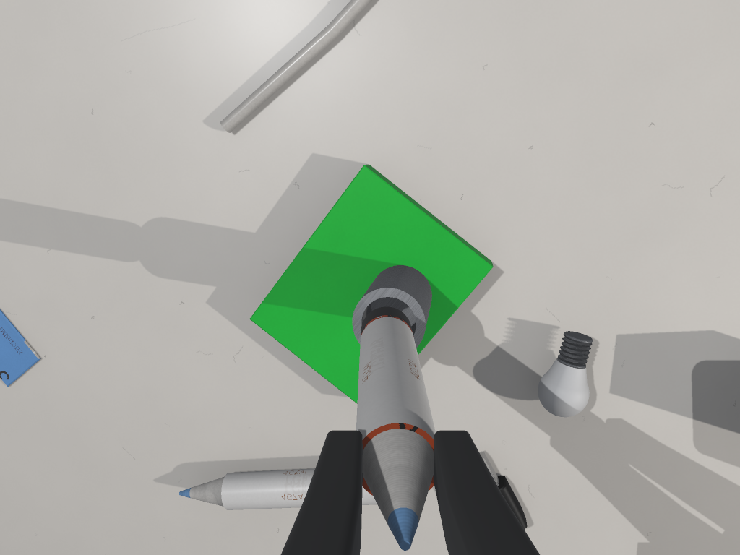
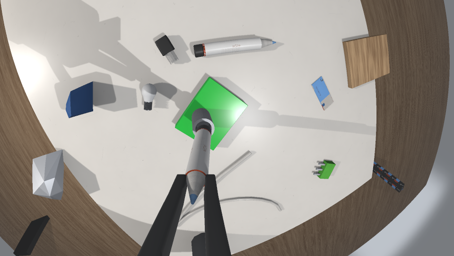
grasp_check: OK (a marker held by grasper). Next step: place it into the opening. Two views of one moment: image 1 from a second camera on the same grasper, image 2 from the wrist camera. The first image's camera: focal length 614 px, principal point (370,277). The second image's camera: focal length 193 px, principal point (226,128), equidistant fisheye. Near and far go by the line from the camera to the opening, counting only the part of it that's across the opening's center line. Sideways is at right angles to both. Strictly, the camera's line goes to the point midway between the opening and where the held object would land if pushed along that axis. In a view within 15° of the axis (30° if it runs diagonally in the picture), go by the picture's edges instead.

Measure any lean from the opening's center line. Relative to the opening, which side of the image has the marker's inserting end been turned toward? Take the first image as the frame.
Left
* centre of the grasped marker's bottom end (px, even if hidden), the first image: (386,330)
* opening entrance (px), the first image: (388,323)
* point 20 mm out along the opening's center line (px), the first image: (381,340)
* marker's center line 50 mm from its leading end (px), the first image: (391,387)
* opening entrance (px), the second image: (203,128)
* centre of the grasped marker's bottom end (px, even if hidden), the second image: (204,131)
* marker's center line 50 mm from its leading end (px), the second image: (200,153)
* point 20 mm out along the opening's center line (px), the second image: (205,135)
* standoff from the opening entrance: 7.9 mm
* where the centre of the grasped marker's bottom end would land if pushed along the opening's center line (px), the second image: (203,128)
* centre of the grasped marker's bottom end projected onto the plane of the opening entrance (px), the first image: (388,324)
